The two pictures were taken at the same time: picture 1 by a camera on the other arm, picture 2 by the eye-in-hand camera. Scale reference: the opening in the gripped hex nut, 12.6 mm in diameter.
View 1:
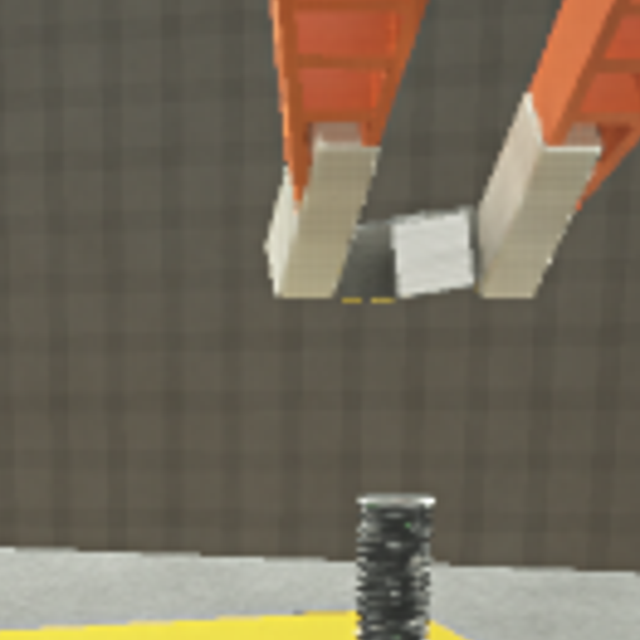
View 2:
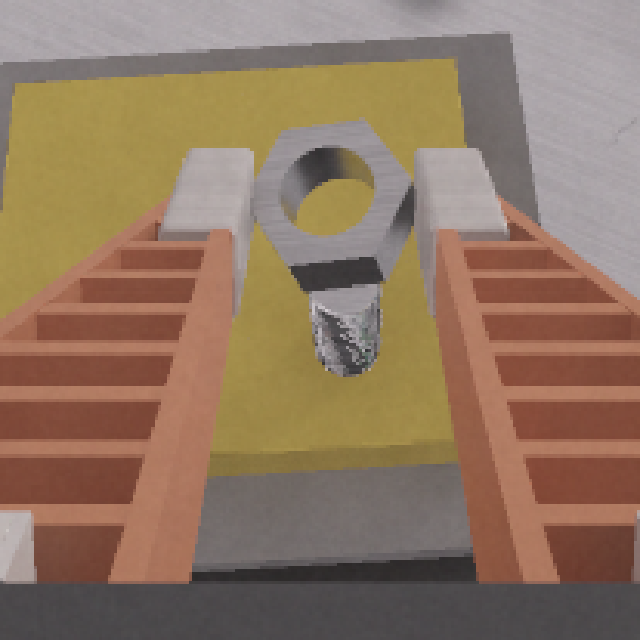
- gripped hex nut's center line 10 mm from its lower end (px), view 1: [405, 221]
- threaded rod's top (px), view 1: [395, 497]
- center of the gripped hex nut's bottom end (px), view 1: [412, 289]
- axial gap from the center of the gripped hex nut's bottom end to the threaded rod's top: 31.4 mm
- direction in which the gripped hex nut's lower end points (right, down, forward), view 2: [0.18, 0.51, 0.84]
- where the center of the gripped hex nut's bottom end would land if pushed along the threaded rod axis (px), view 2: [346, 304]
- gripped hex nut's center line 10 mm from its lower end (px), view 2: [327, 191]
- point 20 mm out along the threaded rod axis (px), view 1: [399, 366]
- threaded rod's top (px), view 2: [343, 280]
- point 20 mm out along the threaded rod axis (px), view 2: [340, 228]
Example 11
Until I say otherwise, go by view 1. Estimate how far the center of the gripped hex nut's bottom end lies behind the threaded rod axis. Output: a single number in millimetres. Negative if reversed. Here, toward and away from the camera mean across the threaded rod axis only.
-3.7
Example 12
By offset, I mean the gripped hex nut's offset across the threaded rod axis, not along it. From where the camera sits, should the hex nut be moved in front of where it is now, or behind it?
behind
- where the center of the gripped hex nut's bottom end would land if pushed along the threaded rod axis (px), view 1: [406, 500]
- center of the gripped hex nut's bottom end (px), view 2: [340, 220]
